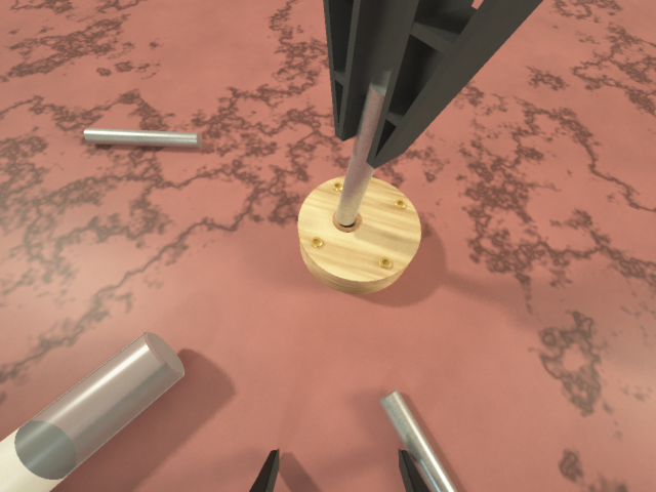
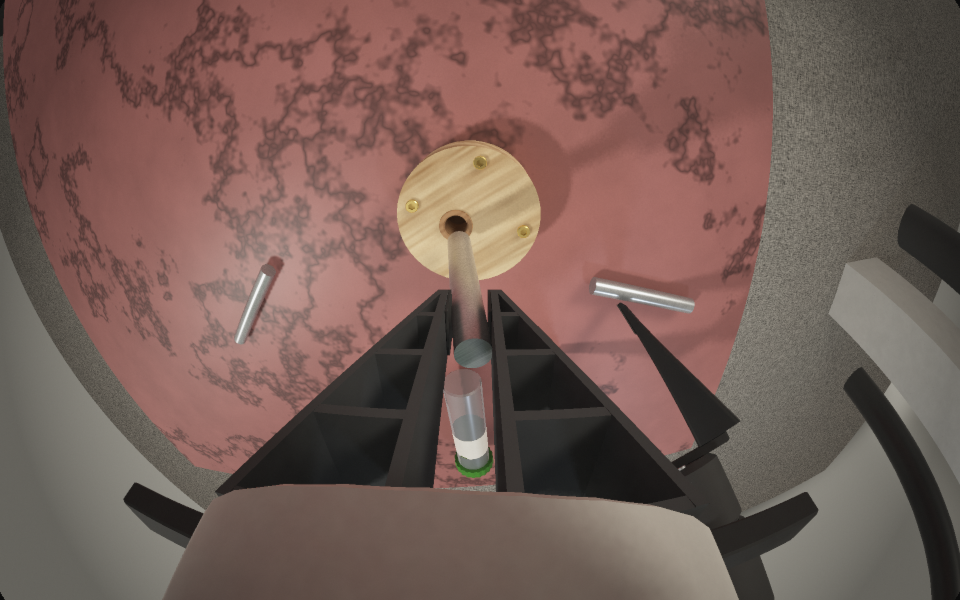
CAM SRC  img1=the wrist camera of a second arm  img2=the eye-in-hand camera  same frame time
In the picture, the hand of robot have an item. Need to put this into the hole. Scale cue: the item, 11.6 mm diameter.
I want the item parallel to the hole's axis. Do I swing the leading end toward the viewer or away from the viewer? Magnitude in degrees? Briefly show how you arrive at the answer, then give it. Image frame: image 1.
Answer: If it were straight, the item would be seen about 33° from end-on
It's seen about 30° from end-on
Its rear end leans 33 - 30 = 3° toward the viewer, so its leading end points away from the viewer
So: 3° toward
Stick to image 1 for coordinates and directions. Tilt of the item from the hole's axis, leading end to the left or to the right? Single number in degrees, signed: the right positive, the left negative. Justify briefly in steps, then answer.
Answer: Leading end at (345,216)
50 mm back along its center line: (364,157)
If it were straight, that would be at (356,150)
The difference has a component of 9.8 px to the right
At about 2.43 px/mm, that's 9.8 / 2.43 = 4.0 mm
Its rear end leans asin(4.0 / 50) = 5° that way, so its leading end points to the left
So: -5
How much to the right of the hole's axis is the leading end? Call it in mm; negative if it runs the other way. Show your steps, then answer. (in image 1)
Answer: Leading end at (345,216), hole at (347,218)
Gap along the axis ≈ 9.6 mm
Pushed straight in, it lands at (343,225)
Its miss has a component of 2.2 px to the left
Scale that way ≈ 1.66 px/mm
Offset = 2.2 / 1.66 = 1.3 mm
So: -1.3
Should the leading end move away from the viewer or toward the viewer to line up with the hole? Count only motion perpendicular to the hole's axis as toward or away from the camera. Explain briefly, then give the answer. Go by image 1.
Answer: Image 1: leading end at (345,216), hole at (347,218)
Image 2: leading end at (459,242), hole at (455,226)
Let g be the gap along the axis, d the offset away from image 1's camera, and s the offset to the right in image 1
s ≈ -1.3 mm
In image 1 it looks 1.2 mm out along the axis: 0.54 g + 0.84 d + 0.01 s = 1.2
In image 2 it looks 7.2 mm out along the axis: 0.36 g - 0.59 d - 0.73 s = 7.2
Solving: g = 9.6 mm, d = -4.7 mm
So: away
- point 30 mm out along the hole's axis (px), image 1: (352,187)
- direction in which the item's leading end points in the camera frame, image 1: [-0.10, 0.39, 0.92]
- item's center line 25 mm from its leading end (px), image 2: (461,264)
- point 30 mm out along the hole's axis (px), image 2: (451,250)
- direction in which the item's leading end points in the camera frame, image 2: [-0.10, -0.53, 0.84]
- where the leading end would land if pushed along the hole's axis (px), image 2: (460,234)
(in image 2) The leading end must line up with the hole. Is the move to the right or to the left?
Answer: left
